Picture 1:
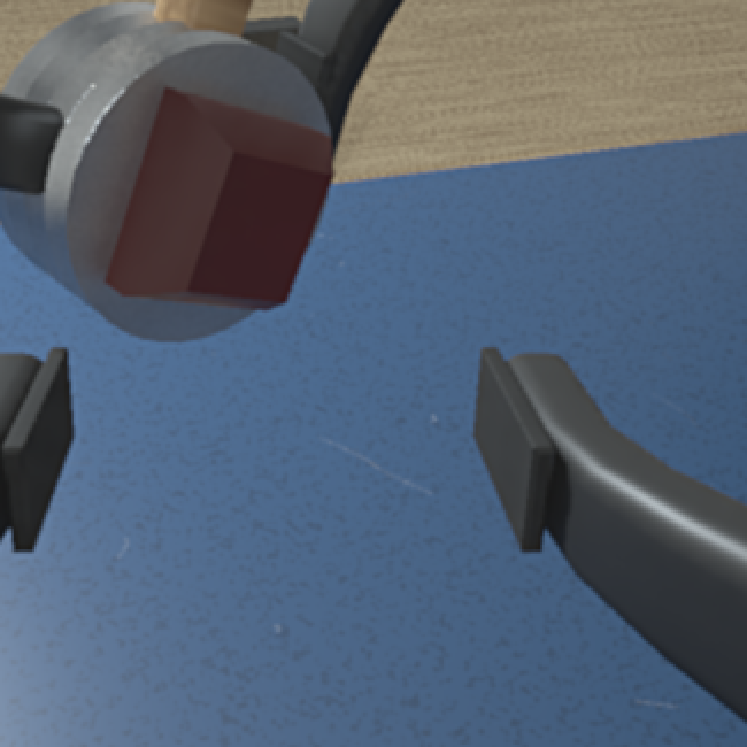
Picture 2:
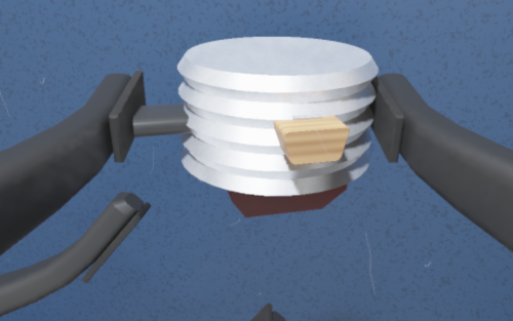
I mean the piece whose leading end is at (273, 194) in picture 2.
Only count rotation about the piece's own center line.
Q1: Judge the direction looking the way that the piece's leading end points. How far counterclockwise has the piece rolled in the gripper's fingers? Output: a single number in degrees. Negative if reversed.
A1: 13
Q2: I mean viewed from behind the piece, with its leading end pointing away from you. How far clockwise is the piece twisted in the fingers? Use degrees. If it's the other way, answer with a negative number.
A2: -13
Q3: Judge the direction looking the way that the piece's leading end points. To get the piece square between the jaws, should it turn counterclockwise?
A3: no
